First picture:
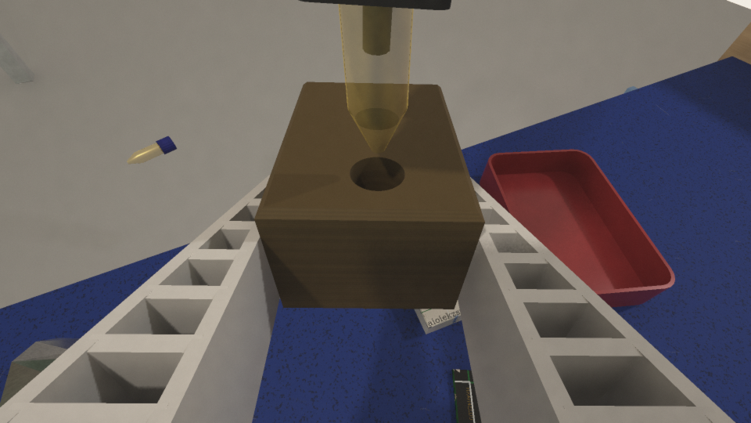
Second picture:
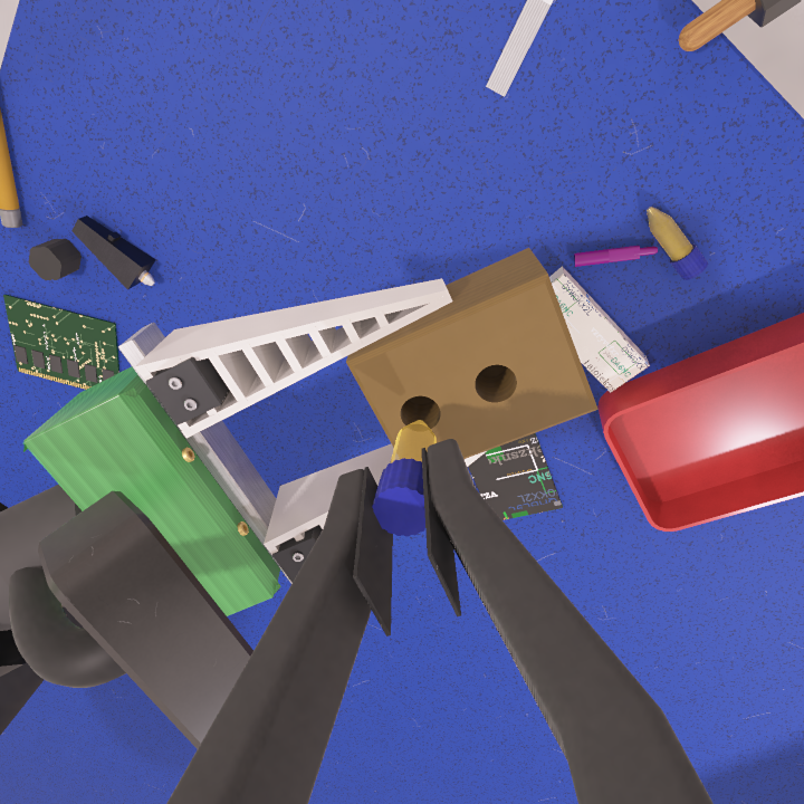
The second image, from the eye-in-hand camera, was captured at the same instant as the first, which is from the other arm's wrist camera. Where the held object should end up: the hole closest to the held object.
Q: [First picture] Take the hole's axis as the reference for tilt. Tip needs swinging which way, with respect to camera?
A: Toward the camera.
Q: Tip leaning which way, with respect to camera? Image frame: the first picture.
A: Away from the camera.
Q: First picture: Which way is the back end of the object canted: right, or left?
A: It's canted left.
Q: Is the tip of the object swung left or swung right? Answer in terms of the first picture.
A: It's swung right.
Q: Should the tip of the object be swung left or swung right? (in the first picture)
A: It should be swung left.
